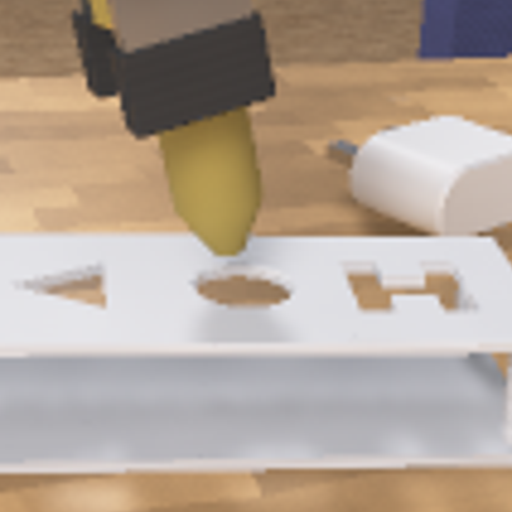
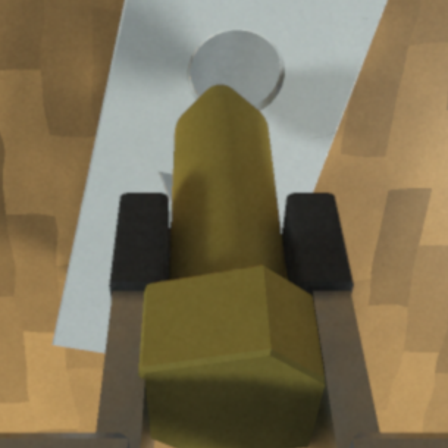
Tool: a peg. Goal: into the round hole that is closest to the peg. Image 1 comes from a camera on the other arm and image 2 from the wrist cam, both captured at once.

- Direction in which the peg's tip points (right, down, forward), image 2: [0.00, -0.63, 0.77]
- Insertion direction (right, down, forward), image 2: [-0.03, -0.43, 0.90]

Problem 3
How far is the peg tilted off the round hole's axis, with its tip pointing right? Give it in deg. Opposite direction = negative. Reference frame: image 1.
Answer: 14

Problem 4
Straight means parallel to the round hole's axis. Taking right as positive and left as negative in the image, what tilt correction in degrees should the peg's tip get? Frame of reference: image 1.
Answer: -14°
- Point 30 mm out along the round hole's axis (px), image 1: (252, 138)
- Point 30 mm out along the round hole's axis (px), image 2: (250, 149)
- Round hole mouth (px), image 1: (243, 285)
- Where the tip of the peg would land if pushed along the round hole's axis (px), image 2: (218, 83)
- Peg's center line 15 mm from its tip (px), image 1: (214, 179)
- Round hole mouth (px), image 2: (236, 74)
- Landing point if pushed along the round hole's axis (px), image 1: (227, 278)

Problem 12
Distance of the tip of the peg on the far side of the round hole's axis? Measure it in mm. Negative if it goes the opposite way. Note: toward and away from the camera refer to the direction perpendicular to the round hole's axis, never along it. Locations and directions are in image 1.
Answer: 2.6

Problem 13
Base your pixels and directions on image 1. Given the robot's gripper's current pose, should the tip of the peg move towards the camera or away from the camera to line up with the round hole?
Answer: Towards
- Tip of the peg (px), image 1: (229, 248)

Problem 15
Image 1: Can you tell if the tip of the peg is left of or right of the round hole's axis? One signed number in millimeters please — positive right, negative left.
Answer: -3.2

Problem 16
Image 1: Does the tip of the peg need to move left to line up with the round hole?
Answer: No
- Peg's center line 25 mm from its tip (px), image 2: (224, 193)

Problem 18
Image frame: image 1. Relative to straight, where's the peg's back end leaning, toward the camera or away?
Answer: It's leaning toward the camera.

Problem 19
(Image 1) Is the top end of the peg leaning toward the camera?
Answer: Yes
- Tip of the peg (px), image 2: (220, 97)
